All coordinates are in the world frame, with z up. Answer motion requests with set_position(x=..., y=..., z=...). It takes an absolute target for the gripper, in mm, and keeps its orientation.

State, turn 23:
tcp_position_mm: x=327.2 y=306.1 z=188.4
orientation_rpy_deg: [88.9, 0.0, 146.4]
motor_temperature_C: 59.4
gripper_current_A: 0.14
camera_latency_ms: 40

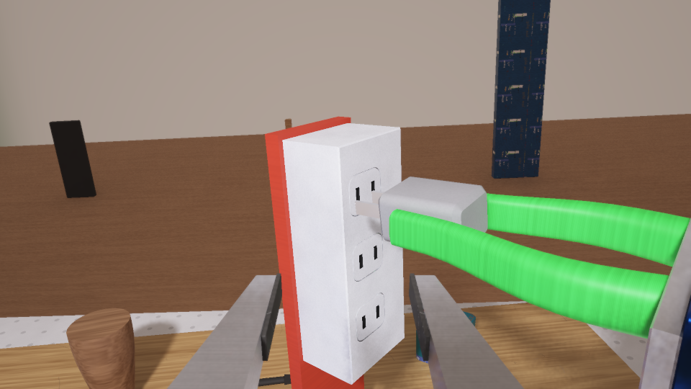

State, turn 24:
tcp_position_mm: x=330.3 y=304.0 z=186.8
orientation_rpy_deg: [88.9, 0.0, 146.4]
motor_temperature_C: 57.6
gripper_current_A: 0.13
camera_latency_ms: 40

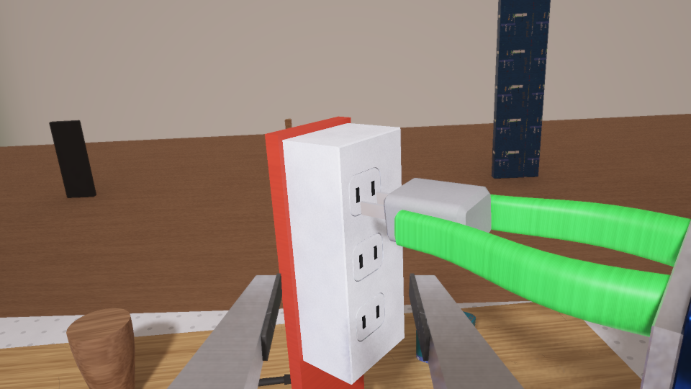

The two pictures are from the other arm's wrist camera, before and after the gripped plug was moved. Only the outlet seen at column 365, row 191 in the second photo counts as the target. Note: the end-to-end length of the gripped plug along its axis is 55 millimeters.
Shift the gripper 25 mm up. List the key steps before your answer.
Now at x=330.3 y=304.0 z=186.8
Move by x=0.0 y=0.0 z=25.0
x: 330.3 + 0.0 = 330.3
y: 304.0 + 0.0 = 304.0
z: 186.8 + 25.0 = 211.8
Answer: set_position(x=330.3, y=304.0, z=211.8)
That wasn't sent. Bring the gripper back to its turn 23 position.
set_position(x=327.2, y=306.1, z=188.4)
